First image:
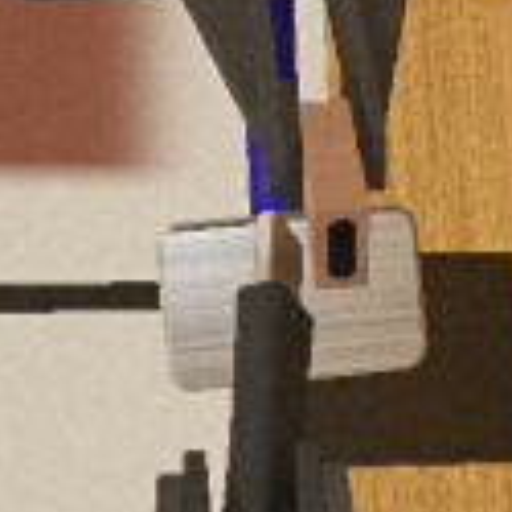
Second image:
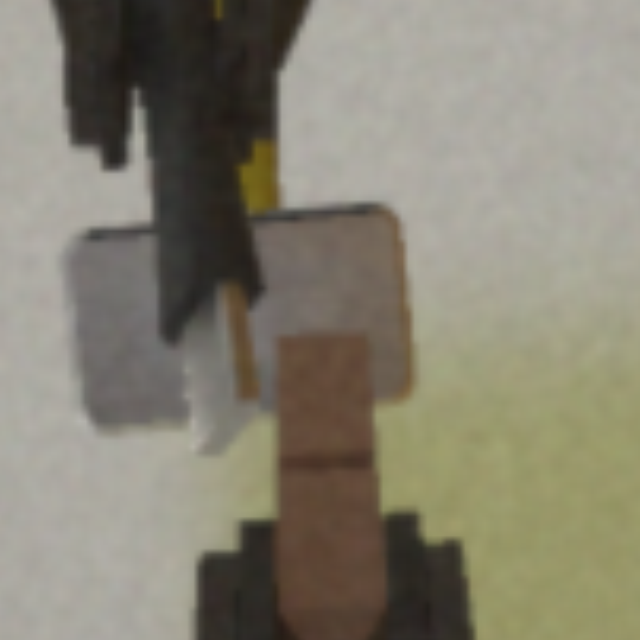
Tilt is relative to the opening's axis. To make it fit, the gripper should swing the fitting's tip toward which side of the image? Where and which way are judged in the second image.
Left
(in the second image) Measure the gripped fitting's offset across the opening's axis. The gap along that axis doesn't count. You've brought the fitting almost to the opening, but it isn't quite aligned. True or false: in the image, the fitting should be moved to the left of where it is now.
False
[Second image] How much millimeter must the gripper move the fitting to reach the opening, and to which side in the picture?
6.6 mm to the right
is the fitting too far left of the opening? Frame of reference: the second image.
yes
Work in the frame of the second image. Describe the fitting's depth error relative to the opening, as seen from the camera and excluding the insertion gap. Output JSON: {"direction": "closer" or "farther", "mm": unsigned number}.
{"direction": "farther", "mm": 4.4}
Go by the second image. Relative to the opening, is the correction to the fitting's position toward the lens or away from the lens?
Toward the lens
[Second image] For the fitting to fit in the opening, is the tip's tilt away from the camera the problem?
Yes
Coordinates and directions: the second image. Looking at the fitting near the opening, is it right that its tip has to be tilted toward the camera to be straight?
Yes
